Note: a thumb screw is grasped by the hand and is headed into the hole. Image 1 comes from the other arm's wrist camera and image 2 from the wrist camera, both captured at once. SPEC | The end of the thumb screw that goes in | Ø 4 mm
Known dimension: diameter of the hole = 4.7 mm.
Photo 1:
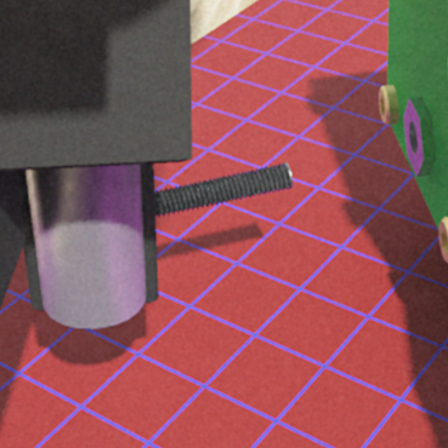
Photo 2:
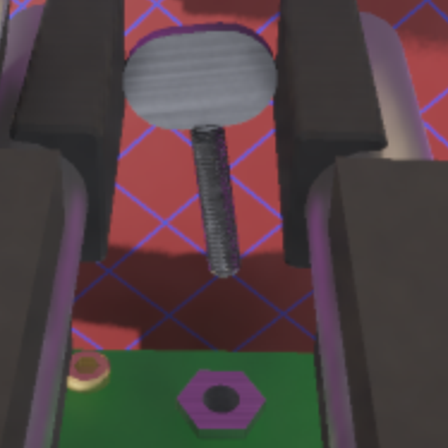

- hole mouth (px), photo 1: (413, 137)
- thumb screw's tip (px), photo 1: (289, 175)
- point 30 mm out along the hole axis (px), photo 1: (199, 163)
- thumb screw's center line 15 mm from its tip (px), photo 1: (184, 197)
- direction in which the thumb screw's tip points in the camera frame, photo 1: [0.96, -0.21, 0.18]
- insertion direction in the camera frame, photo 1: [0.99, -0.13, 0.08]
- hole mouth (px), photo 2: (221, 398)
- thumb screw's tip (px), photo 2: (225, 266)
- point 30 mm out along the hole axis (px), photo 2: (229, 200)
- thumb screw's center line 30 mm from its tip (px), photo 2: (195, 42)
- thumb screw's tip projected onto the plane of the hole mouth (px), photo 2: (220, 376)
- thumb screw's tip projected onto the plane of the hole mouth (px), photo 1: (412, 160)

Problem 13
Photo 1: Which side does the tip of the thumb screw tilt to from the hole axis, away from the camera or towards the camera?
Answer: away

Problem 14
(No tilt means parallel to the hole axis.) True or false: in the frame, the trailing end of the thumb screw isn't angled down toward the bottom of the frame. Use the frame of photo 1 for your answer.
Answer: False

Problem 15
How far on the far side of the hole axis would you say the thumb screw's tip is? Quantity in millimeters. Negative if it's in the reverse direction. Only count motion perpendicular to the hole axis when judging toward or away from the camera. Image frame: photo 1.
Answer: 2.1

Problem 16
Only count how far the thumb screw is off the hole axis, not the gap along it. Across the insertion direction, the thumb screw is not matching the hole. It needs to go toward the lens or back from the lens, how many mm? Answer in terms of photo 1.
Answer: Toward the lens, 2.1 mm.
